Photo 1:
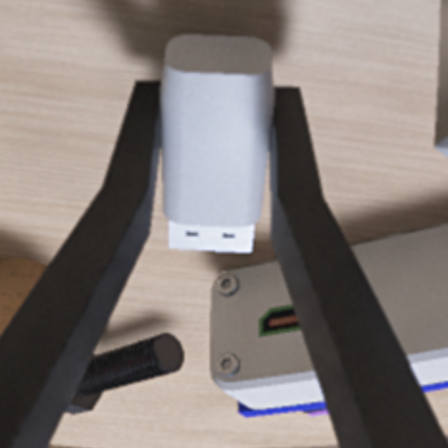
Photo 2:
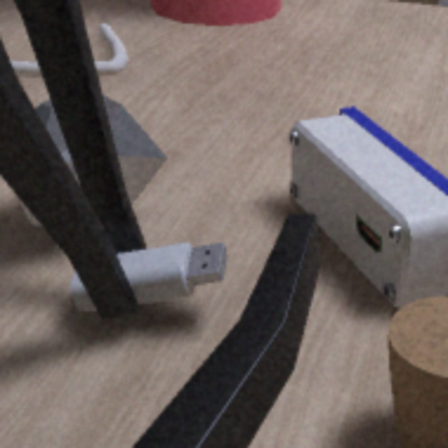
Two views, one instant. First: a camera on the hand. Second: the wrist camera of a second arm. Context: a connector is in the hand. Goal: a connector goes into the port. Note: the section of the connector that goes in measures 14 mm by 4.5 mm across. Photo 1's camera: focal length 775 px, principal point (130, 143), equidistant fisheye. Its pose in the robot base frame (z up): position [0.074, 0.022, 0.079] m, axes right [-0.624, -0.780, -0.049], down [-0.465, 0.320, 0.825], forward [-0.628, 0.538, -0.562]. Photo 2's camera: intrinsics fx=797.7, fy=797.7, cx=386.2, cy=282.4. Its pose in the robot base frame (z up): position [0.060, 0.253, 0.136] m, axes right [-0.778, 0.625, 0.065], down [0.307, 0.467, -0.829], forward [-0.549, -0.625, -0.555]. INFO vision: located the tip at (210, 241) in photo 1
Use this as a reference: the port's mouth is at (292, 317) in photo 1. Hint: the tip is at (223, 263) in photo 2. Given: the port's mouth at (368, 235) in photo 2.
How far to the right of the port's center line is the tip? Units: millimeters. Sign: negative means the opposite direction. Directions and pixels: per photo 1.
-0.2
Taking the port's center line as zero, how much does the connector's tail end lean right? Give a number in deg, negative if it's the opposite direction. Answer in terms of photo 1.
26
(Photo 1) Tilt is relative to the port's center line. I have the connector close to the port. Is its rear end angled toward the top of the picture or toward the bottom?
Top
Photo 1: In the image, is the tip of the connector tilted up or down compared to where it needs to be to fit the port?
down
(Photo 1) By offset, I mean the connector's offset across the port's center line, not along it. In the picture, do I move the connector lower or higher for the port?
Move it higher in the picture.
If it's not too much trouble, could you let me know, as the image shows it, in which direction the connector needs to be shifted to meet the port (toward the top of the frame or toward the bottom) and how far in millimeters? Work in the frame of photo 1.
Toward the top of the frame, 1.6 mm
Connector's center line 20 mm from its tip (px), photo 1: (214, 157)
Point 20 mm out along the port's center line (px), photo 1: (260, 284)
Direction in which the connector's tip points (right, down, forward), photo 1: [0.04, 0.73, 0.68]
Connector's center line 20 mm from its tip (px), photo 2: (151, 275)
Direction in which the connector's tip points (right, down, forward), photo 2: [0.99, -0.16, -0.04]
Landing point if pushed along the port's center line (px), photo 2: (369, 230)
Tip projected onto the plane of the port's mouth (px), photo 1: (292, 324)
